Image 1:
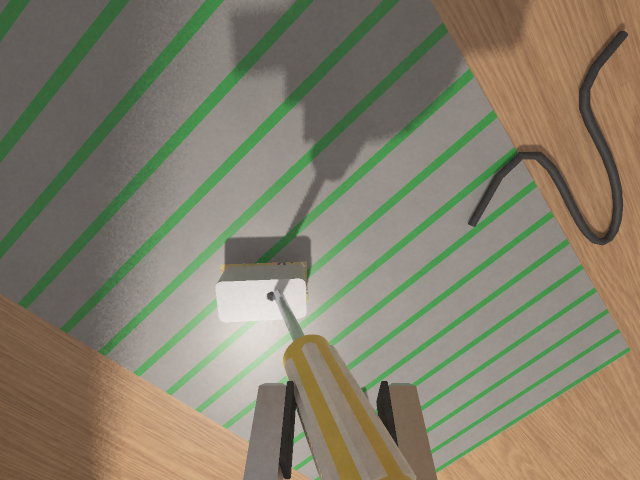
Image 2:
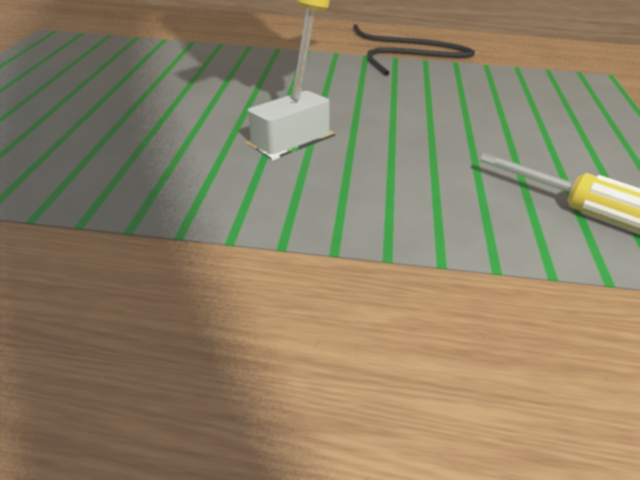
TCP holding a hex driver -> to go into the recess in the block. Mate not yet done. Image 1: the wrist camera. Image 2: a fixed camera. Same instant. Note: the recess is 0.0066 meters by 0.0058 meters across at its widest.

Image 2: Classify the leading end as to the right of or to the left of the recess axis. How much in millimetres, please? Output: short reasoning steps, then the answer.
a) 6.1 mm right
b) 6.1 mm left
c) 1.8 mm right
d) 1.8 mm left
Leading end at (295, 98), recess at (293, 101)
Gap along the axis ≈ 0.7 mm
Pushed straight in, it lands at (295, 99)
Its miss has a component of 2.5 px right
Scale that way ≈ 1.39 px/mm
Offset = 2.5 / 1.39 = 1.8 mm
Answer: c
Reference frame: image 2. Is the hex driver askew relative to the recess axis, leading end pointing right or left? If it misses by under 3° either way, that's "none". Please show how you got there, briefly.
Leading end at (295, 98)
50 mm back along its center line: (308, 24)
If it were straight, that would be at (293, 25)
The difference has a component of 15.3 px right
At about 1.49 px/mm, that's 15.3 / 1.49 = 10.3 mm
Its back end leans asin(10.3 / 50) = 12° that way, so its leading end points left
Answer: left
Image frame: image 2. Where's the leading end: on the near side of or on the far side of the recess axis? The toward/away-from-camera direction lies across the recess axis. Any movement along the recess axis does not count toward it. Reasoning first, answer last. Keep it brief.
Image 2: leading end at (295, 98), recess at (293, 101)
Image 1: leading end at (277, 293), recess at (271, 296)
Let g be the gap along the axis, d the offset away from image 2's camera, and s the offset to the right in image 2
s ≈ 1.8 mm
In image 2 it looks 2.1 mm out along the axis: 0.93 g + 0.36 d = 2.1
In image 1 it looks -2.0 mm out along the axis: 0.45 g - 0.79 d + 0.42 s = -2.0
Solving: g = 0.7 mm, d = 3.9 mm
Answer: far side
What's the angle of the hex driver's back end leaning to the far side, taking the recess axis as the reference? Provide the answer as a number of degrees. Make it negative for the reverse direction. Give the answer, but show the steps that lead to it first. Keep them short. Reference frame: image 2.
If it were straight, the hex driver would be seen about 69° from end-on
It's seen about 78° from end-on
Its back end leans 78 - 69 = 9° to the far side, so its leading end points to the near side
Answer: +9
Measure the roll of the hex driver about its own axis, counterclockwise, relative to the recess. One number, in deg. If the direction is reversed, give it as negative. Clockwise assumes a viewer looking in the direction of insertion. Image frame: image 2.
0
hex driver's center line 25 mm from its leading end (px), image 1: (287, 313)
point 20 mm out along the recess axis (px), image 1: (269, 312)
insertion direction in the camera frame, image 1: [-0.10, -0.31, 0.95]
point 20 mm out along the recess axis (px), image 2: (292, 73)
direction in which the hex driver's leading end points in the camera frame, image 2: [-0.18, 0.87, 0.45]
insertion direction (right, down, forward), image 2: [0.01, 0.81, 0.59]
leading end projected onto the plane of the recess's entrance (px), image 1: (277, 293)
